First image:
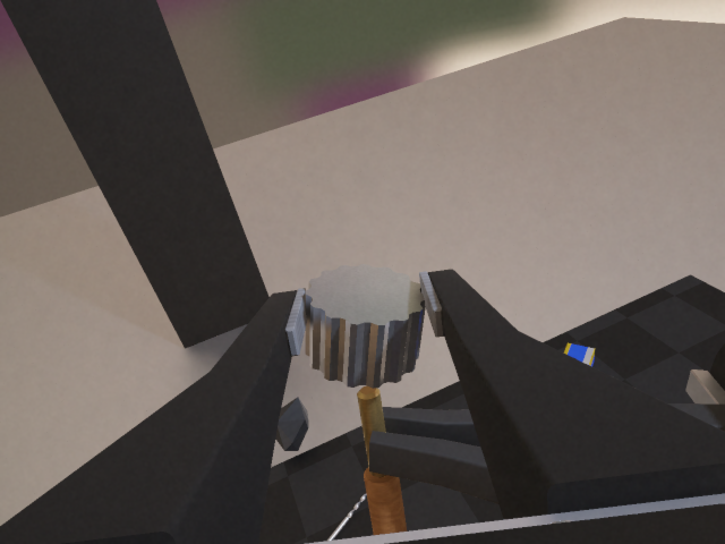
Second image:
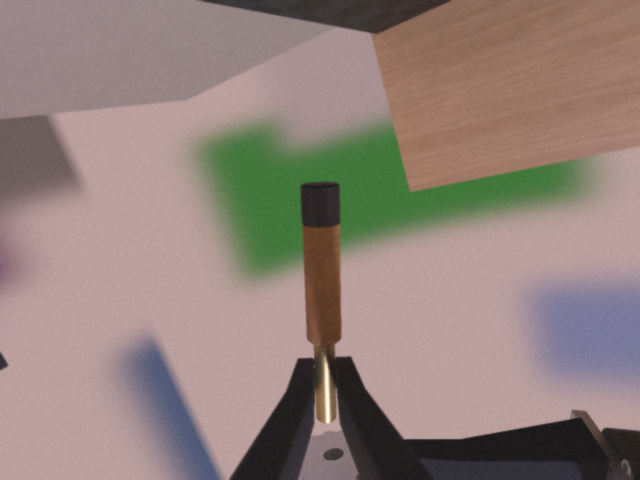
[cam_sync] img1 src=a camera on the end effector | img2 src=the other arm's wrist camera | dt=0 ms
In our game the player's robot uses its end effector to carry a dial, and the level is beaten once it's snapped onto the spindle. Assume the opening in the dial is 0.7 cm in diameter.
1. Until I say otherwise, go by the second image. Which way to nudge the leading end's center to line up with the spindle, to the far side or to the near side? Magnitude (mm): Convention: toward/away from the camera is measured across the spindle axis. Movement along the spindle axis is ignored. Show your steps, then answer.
The second image: leading end at (333, 454), spindle at (326, 418)
The first image: leading end at (362, 350), spindle at (367, 389)
Let g be the gap along the axis, d the offset away from the second image's camera, and s the offset to the right in the second image
s ≈ 2.1 mm
In the second image it looks 10.9 mm out along the axis: 0.78 g - 0.63 d + 0.01 s = 10.9
In the first image it looks 0.0 mm across the axis (right is positive): -0.97 d - 0.24 s = 0.0
Solving: g = 13.5 mm, d = -0.5 mm
So: 0.5 mm to the far side

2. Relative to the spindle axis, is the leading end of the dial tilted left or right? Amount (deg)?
8° left

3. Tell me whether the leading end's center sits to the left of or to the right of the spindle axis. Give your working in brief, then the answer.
Leading end at (333, 454), spindle at (326, 418)
Gap along the axis ≈ 13.6 mm
Pushed straight on, it lands at (332, 419)
Its miss has a component of 6.3 px right
Scale that way ≈ 3.07 px/mm
Offset = 6.3 / 3.07 = 2.1 mm
So: Right

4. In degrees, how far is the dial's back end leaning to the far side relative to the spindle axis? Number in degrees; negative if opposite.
-13
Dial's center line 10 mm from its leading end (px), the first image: (364, 320)
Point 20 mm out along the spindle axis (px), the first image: (358, 326)
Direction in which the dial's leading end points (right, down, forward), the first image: [-0.06, 0.88, 0.47]
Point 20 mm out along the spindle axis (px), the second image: (327, 468)
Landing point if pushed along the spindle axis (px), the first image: (368, 393)

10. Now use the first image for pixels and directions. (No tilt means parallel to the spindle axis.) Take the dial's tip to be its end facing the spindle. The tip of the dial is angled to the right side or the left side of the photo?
It is angled to the left side.

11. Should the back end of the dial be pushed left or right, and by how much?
Left, 11°
